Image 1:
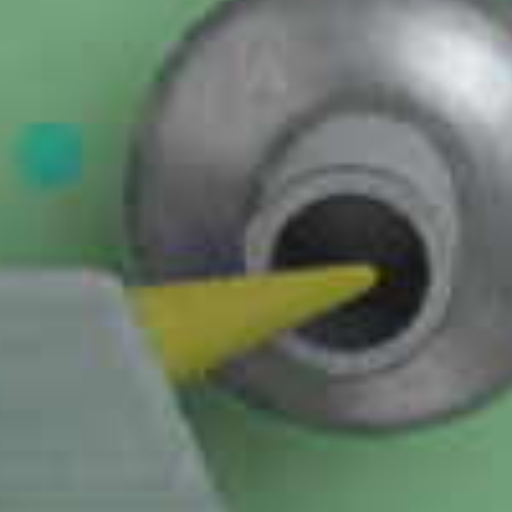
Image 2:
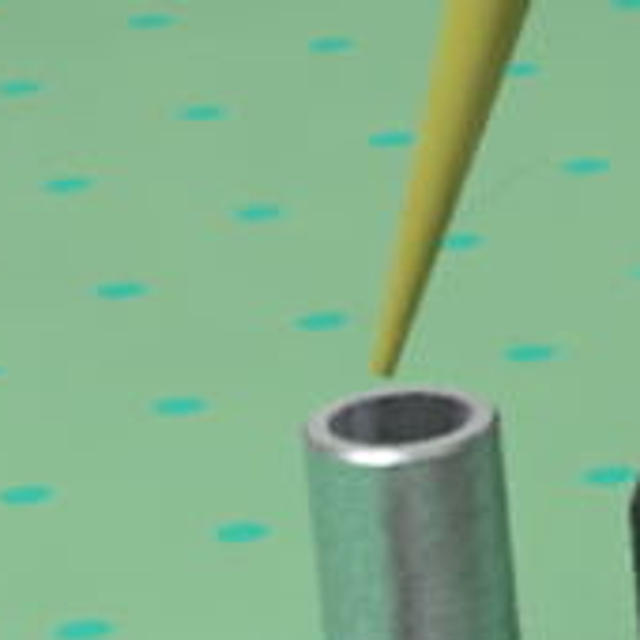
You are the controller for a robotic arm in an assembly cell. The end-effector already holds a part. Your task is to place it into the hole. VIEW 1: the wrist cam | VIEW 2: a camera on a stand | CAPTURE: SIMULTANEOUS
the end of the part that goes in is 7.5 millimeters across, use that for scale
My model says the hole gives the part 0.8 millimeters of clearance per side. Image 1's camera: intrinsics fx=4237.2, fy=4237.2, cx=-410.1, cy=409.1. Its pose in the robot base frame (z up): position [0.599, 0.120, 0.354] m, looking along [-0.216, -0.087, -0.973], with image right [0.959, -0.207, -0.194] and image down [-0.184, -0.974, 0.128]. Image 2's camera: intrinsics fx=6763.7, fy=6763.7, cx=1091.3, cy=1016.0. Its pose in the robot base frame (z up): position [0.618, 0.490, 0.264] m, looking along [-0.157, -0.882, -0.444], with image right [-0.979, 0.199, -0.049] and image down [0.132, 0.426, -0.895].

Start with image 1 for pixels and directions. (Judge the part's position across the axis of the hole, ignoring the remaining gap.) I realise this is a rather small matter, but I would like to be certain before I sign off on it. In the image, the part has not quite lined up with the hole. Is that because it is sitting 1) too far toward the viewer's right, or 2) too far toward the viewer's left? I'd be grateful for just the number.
1
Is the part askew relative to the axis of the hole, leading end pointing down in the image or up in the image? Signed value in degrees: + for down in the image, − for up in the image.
-1.4
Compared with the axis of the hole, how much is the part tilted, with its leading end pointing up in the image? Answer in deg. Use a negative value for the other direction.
1.4
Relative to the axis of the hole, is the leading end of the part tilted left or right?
Right
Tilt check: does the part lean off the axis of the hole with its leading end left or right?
Right
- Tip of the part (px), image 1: (362, 277)
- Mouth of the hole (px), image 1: (348, 272)
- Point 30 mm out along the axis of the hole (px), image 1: (335, 331)
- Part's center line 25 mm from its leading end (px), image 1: (178, 332)
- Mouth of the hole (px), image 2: (400, 419)
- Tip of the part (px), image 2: (381, 373)
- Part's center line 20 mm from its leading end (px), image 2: (468, 73)
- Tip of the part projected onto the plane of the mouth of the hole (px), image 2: (386, 419)
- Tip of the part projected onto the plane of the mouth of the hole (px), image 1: (363, 272)
